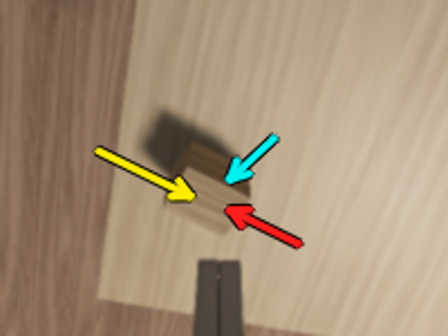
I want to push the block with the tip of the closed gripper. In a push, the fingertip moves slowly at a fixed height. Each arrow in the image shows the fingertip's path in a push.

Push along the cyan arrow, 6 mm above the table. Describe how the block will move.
It slides, and turns clockwise by about 40° (seen from above).
